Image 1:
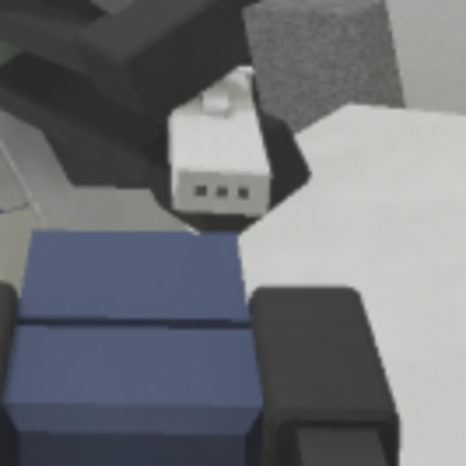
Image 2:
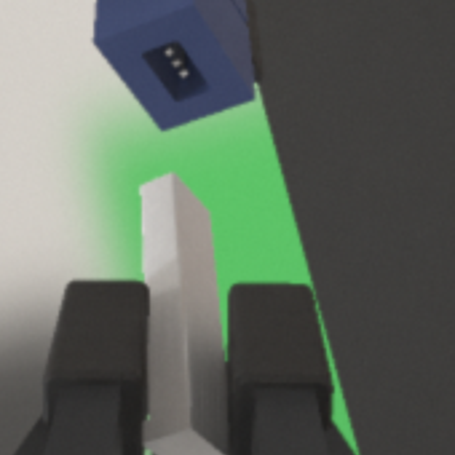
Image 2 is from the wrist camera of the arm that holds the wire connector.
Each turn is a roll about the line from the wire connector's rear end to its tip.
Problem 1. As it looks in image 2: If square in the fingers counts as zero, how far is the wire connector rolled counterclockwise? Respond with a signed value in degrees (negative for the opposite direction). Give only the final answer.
29
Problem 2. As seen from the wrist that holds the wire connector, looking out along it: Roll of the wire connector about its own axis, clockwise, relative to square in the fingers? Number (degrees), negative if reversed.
-29
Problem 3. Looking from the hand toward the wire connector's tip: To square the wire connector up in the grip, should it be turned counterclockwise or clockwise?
clockwise
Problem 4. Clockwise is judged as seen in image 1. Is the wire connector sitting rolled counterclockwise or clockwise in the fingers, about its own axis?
clockwise
